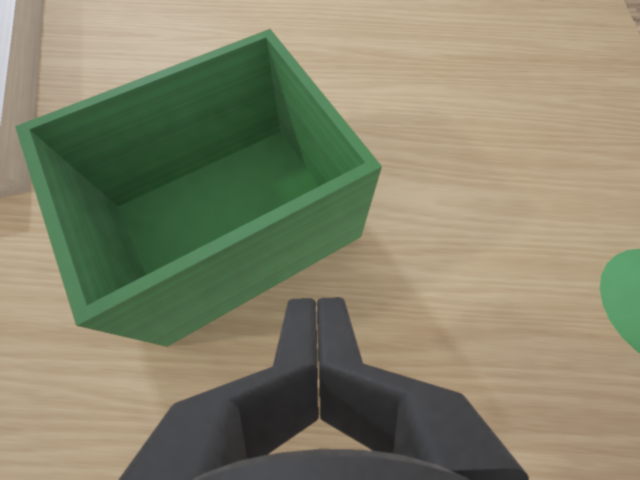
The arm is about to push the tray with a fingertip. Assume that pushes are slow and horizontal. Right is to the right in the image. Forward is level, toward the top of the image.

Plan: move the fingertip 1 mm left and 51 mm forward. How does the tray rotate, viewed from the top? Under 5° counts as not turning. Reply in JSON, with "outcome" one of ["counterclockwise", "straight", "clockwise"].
{"outcome": "counterclockwise"}

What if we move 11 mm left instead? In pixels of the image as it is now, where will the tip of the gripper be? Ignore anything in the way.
[281, 324]

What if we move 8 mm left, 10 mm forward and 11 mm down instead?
[295, 300]
